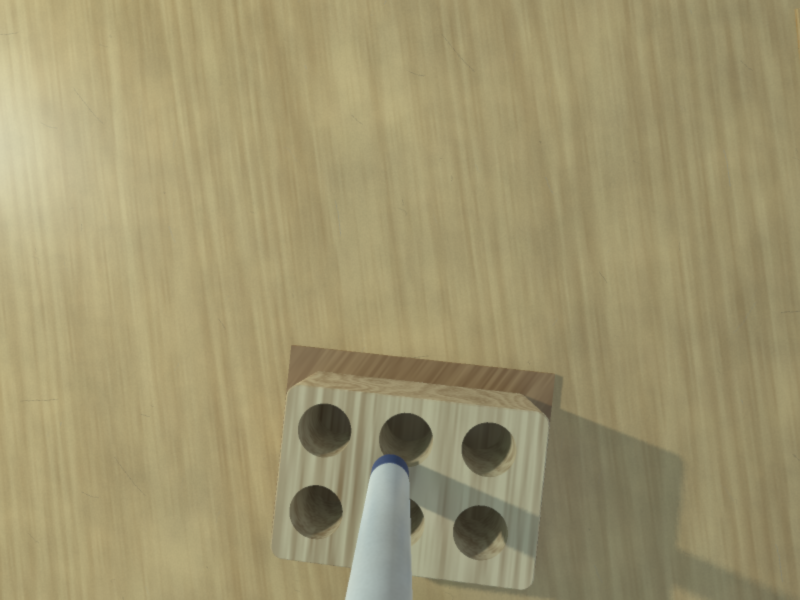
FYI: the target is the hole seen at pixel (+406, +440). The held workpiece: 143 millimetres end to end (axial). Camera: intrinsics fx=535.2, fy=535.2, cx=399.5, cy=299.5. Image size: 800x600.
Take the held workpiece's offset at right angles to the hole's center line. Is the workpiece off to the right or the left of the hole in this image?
The left
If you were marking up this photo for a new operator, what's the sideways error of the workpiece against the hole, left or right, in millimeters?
Left, 4 mm
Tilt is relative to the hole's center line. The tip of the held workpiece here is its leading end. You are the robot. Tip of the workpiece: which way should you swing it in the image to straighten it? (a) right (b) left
a
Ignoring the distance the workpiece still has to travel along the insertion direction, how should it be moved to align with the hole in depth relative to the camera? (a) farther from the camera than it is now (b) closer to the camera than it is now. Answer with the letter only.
b
